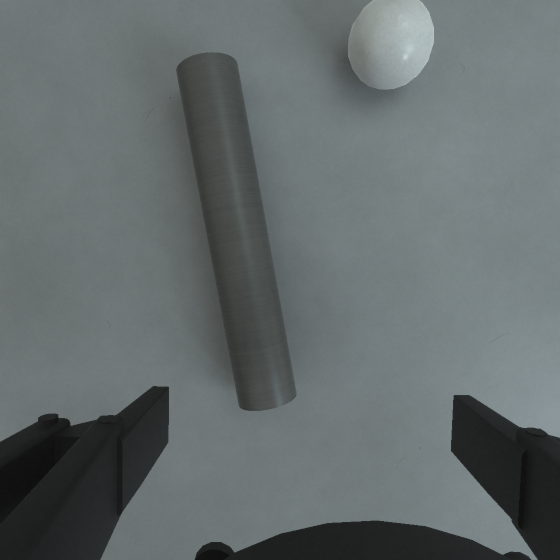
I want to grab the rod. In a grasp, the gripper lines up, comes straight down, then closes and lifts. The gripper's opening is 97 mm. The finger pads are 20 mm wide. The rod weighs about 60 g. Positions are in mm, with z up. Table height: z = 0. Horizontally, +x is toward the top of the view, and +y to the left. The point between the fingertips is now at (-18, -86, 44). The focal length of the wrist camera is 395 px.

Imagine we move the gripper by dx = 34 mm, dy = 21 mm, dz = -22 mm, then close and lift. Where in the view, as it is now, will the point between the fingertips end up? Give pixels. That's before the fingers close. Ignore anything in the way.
(252, 311)

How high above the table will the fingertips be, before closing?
22 mm

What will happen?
It slips out of the fingers as they lift.

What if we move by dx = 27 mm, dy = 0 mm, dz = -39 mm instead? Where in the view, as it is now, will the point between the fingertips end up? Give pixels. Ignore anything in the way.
(304, 321)

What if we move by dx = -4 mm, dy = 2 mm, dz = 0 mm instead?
(303, 429)

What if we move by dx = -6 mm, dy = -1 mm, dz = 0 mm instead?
(312, 435)

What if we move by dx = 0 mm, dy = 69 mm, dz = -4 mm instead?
(114, 413)

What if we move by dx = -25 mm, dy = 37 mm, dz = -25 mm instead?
(214, 453)

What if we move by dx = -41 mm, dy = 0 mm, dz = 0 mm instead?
(309, 533)
